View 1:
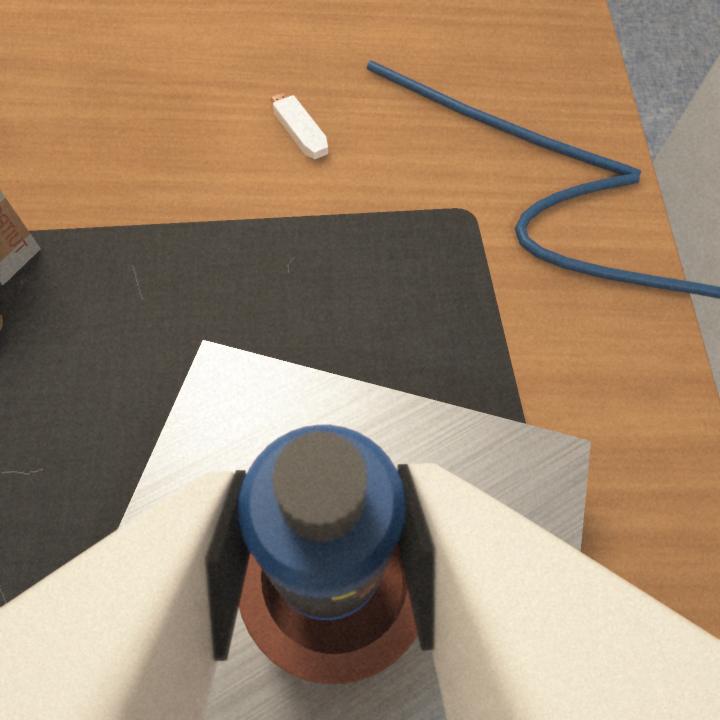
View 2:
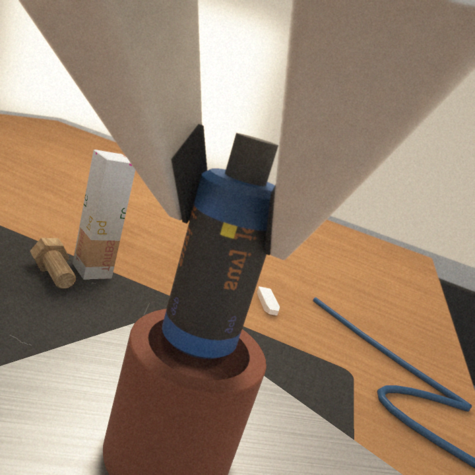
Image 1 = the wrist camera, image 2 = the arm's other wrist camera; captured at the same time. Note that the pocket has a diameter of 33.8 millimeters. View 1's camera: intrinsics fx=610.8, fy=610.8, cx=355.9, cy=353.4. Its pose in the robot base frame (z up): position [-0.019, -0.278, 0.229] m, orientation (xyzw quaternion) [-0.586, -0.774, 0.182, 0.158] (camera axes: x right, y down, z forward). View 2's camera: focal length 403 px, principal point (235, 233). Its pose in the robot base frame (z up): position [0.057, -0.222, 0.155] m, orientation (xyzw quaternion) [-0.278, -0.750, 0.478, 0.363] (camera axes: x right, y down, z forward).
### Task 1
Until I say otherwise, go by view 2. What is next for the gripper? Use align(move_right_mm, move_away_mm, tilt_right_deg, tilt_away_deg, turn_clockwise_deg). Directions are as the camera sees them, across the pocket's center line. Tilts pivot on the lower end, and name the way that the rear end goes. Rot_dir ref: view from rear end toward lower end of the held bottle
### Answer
align(1.0, -2.8, 0, 0, 0)
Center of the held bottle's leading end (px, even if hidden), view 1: (327, 560)
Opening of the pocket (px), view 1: (335, 571)
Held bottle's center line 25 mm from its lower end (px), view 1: (325, 539)
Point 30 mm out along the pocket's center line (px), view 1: (335, 547)
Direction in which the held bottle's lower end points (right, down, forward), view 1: [-0.03, 0.47, 0.88]
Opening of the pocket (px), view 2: (200, 344)
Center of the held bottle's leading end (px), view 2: (198, 338)
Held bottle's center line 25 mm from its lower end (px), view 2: (218, 271)
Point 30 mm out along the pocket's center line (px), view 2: (225, 261)
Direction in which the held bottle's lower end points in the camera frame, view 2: [-0.27, 0.92, 0.28]
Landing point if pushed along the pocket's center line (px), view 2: (198, 339)
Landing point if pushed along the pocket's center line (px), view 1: (327, 560)
